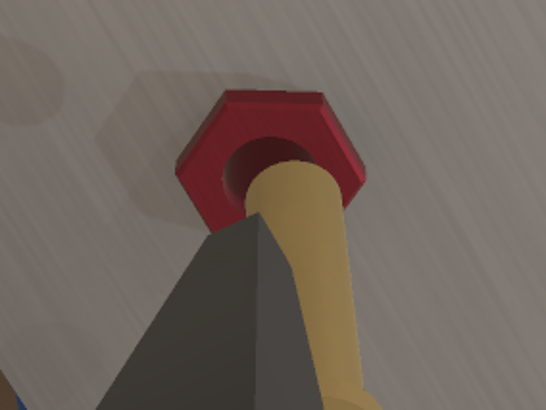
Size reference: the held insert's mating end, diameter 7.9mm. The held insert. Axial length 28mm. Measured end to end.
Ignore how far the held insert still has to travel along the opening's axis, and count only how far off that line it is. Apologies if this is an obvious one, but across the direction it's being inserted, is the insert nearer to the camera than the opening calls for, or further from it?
nearer
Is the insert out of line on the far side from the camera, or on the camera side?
On the camera side, 1.1 mm.
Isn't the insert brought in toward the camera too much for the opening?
Yes
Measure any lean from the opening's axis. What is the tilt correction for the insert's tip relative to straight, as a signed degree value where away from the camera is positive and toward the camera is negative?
+4°
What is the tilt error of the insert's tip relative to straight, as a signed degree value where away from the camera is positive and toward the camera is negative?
-4°
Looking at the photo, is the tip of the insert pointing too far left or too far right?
It's pointing too far left.
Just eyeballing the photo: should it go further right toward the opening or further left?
It should go further left.
